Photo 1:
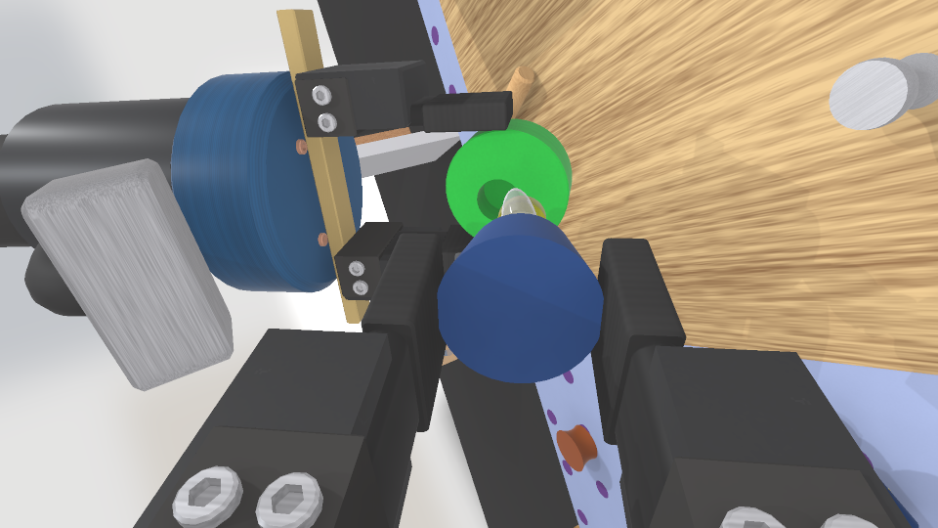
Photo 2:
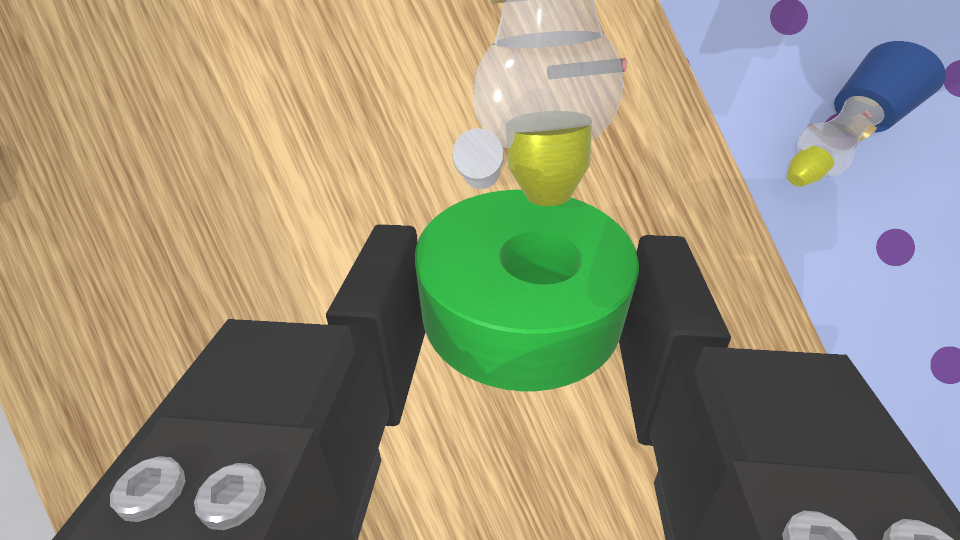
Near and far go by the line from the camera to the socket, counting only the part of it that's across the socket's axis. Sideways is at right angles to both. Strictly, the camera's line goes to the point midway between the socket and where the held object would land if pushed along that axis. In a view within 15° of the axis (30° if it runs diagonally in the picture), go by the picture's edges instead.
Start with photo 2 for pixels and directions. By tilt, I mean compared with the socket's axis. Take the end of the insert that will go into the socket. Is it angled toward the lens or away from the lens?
Toward the lens
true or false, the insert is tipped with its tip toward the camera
true
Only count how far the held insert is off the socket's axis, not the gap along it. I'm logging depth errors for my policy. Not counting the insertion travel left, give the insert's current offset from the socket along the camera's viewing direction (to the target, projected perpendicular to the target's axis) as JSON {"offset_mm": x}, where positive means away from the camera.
{"offset_mm": 9}
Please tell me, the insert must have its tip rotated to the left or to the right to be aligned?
To the left.
